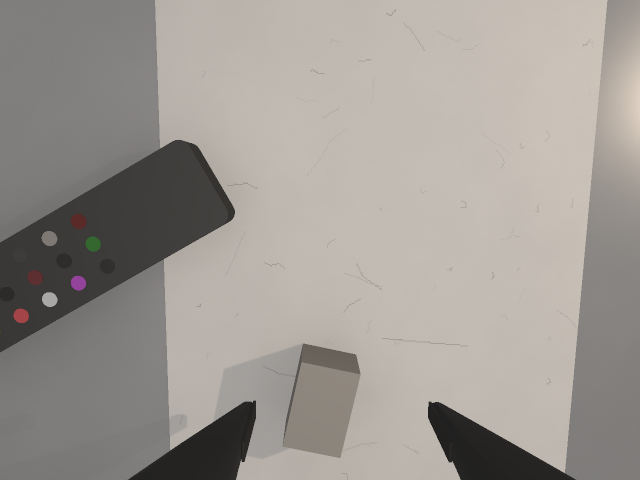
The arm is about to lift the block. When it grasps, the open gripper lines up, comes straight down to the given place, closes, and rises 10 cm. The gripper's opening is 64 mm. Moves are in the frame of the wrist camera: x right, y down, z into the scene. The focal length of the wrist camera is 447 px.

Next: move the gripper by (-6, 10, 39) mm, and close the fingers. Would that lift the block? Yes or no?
No
